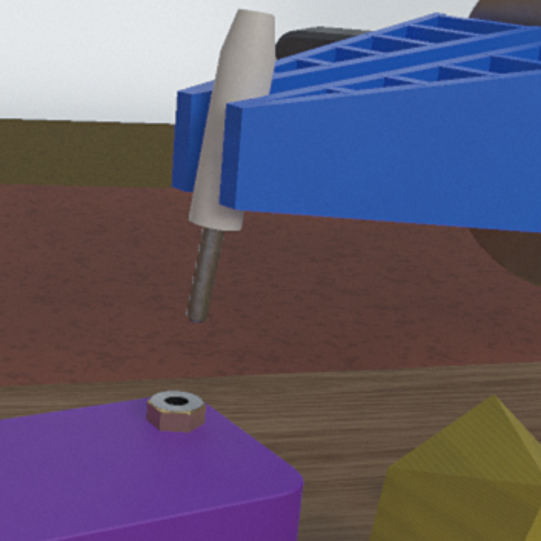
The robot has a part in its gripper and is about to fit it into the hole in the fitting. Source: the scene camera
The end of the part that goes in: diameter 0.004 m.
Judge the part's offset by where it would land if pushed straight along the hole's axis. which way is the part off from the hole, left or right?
right

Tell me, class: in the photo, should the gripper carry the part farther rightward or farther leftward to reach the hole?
It should carry it farther leftward.

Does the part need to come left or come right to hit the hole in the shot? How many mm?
Left, 2.7 mm

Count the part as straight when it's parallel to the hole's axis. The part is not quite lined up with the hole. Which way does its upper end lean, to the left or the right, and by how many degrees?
To the right, 7°

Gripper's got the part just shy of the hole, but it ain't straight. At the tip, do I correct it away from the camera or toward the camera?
Away

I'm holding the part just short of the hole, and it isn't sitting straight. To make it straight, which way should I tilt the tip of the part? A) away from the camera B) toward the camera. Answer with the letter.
A

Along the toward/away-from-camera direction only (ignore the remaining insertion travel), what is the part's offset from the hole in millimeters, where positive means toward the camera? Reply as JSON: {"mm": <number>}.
{"mm": -1.5}
